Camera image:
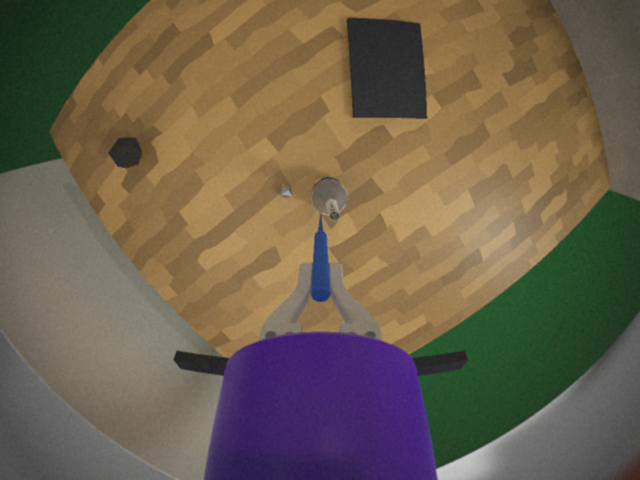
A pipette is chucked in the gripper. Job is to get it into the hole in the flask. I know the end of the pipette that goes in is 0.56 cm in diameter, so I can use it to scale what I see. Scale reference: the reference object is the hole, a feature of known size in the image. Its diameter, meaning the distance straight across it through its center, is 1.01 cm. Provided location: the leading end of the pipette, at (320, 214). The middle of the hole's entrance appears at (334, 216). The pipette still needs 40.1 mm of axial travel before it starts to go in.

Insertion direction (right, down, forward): [-0.03, -0.33, 0.94]
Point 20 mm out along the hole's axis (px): (336, 221)
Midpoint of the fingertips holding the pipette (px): (320, 264)
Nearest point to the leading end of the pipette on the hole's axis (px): (337, 228)

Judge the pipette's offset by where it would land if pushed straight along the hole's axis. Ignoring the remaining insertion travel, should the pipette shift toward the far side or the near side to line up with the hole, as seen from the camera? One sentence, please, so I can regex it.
It should shift toward the far side.
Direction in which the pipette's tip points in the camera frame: [0.00, -0.35, 0.94]
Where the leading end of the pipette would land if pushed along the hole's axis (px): (319, 203)

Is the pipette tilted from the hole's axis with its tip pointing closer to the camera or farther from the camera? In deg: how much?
Closer, 1.0°

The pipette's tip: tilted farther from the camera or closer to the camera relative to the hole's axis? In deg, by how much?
Closer, 1.0°
